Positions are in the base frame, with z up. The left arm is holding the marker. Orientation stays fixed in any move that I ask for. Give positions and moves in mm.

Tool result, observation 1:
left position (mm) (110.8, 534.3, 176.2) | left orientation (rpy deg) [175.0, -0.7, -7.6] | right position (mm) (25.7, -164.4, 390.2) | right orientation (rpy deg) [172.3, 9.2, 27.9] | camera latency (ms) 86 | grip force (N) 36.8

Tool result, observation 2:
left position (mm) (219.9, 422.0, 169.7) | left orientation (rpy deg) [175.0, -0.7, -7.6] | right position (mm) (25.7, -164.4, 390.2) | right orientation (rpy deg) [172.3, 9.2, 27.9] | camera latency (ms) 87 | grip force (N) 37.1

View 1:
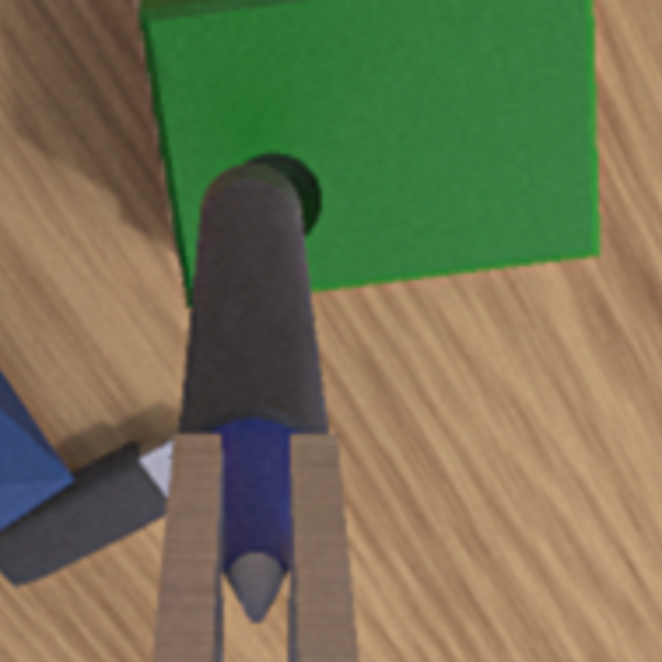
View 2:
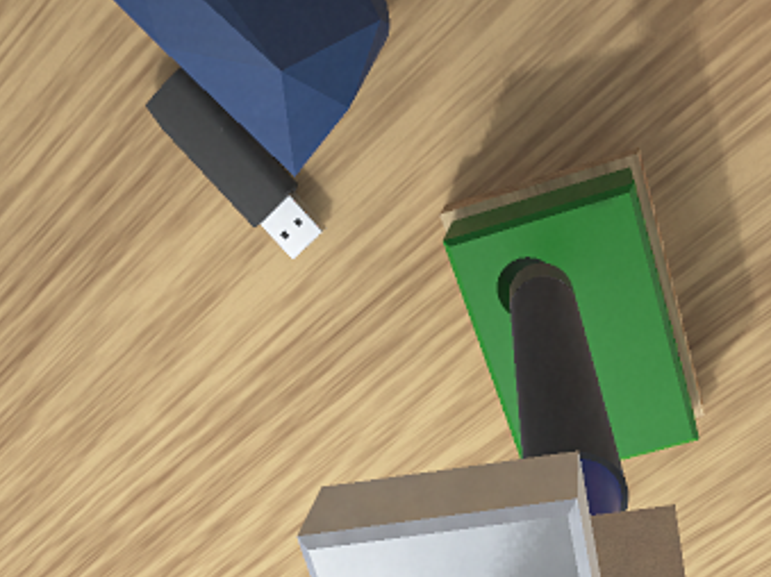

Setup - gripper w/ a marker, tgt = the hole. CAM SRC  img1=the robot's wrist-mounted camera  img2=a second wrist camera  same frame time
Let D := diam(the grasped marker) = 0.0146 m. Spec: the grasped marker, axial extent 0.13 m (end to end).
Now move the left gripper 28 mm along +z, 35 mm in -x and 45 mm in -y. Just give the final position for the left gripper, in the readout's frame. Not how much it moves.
(184.9, 377.0, 197.7)
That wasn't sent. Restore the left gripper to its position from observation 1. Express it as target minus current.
(-109.1, 112.3, 6.5)
